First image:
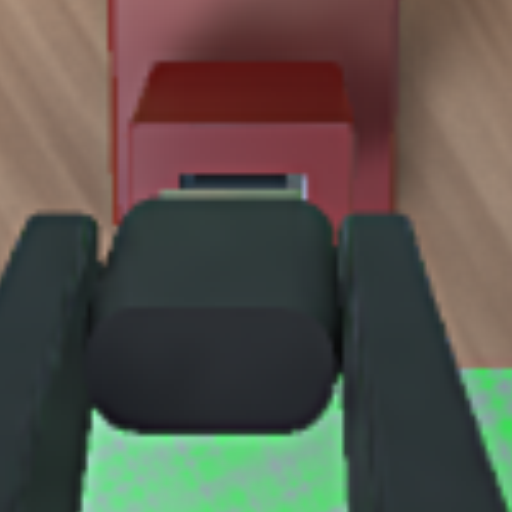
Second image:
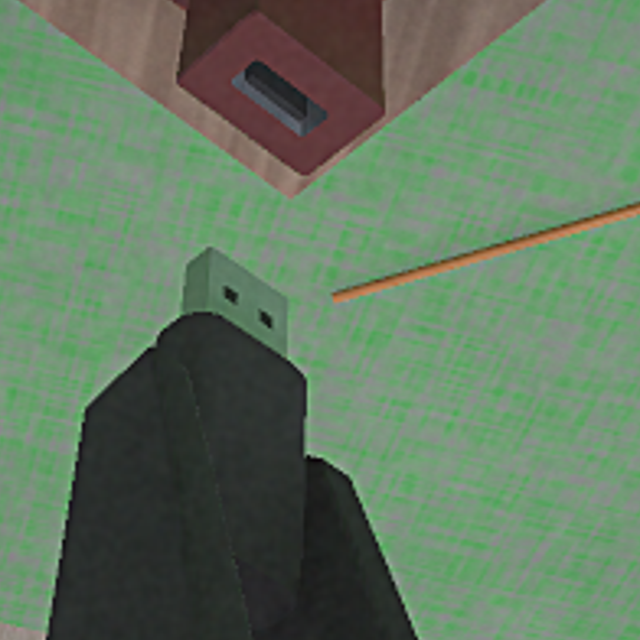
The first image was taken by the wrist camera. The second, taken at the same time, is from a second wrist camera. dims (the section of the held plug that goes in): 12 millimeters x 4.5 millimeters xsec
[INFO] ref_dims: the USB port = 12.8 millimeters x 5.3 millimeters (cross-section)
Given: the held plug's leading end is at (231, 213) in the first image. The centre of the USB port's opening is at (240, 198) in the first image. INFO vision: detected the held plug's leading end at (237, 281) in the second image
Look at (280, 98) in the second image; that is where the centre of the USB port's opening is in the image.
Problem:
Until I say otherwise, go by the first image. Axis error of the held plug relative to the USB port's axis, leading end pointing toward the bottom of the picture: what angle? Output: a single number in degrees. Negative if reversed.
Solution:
0
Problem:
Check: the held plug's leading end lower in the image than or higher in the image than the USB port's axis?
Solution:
higher
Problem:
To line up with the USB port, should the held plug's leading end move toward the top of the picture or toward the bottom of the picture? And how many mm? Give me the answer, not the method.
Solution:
5.9 mm down
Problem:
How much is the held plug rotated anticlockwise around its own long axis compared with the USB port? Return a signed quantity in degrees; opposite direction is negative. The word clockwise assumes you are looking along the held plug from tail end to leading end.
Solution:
0
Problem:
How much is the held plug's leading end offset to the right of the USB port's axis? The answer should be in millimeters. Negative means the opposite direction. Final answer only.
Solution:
-0.3
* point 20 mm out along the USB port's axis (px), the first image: (237, 252)
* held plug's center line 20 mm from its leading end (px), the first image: (222, 282)
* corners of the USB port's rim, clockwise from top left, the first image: (178, 172), (303, 173), (303, 223), (178, 223)
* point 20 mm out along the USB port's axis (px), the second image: (273, 202)
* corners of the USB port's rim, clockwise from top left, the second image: (229, 82), (257, 58), (331, 114), (302, 137)
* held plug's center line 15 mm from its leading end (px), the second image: (230, 381)
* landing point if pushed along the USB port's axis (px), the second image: (251, 125)
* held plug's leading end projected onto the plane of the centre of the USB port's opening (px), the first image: (237, 141)
